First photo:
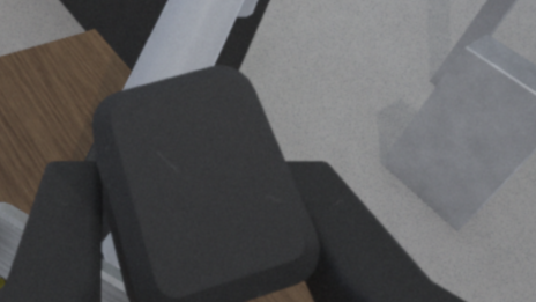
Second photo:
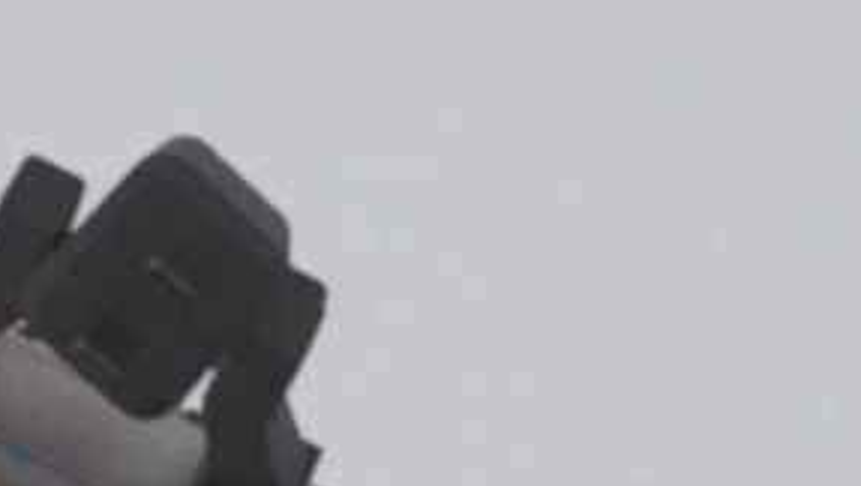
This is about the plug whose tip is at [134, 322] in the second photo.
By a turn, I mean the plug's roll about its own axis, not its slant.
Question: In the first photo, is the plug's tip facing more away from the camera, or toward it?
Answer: Away

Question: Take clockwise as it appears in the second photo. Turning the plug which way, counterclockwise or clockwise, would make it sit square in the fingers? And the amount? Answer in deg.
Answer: Counterclockwise, 16 degrees

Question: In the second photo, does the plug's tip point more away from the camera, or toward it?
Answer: Toward
